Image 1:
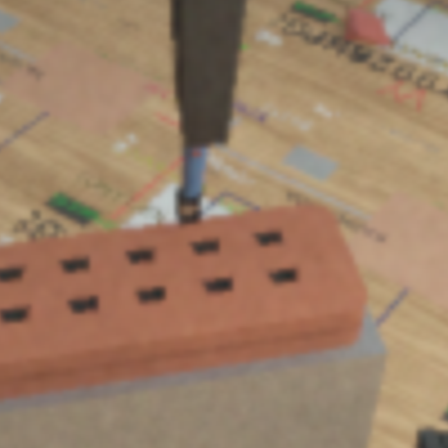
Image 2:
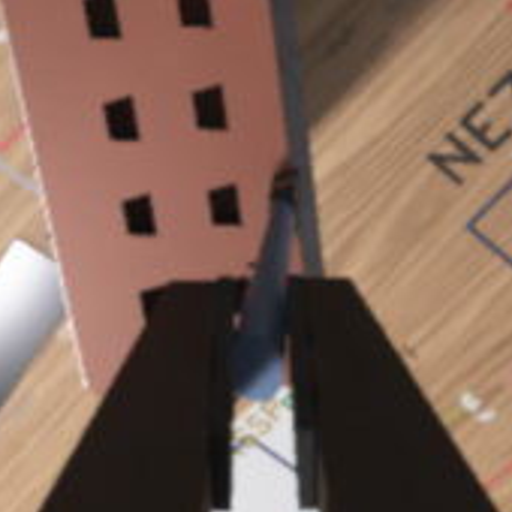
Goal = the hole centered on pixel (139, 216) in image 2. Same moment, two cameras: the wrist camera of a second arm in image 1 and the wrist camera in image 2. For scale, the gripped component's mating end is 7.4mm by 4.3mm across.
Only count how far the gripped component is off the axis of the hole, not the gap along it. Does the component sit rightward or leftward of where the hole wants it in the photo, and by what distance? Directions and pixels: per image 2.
Rightward, 24.9 mm
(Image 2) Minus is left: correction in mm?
-24.9 mm
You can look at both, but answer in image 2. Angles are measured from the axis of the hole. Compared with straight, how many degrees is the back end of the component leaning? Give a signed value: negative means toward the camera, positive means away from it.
+3°
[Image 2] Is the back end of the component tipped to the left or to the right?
left
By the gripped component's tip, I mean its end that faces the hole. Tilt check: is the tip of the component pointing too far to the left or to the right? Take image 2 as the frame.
right
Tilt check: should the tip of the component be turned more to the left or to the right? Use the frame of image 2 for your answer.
left
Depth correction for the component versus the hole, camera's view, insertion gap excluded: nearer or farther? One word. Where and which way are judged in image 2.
farther
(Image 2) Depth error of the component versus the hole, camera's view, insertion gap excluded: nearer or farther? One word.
nearer
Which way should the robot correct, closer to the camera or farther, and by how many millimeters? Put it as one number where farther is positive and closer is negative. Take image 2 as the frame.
+8.0 mm
